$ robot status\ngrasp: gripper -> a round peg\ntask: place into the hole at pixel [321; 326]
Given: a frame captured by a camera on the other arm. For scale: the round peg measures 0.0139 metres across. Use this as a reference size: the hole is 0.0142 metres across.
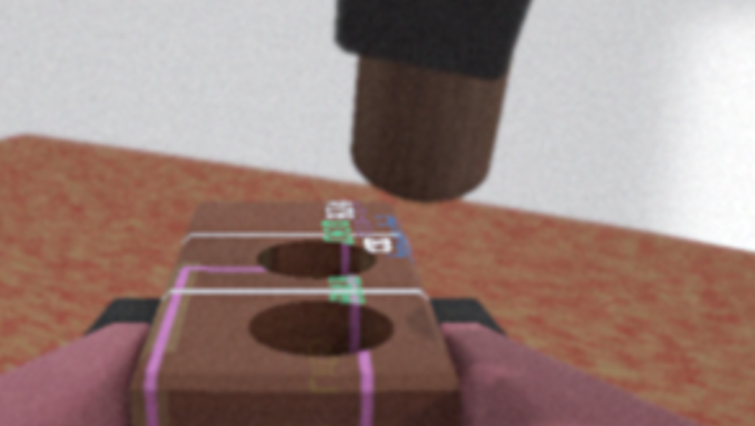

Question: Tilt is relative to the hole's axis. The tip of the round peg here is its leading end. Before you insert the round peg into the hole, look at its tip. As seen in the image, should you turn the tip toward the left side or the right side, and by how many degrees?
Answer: The right side, 4 degrees
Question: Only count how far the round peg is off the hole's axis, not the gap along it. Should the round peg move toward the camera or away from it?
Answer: toward
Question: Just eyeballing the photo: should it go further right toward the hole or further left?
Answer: It should go further left.
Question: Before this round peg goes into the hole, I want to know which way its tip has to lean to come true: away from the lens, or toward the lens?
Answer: Toward the lens
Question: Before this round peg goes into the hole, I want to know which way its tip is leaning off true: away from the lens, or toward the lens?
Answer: Away from the lens
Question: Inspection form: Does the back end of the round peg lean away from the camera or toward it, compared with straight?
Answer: The back end leans 27° toward the camera.
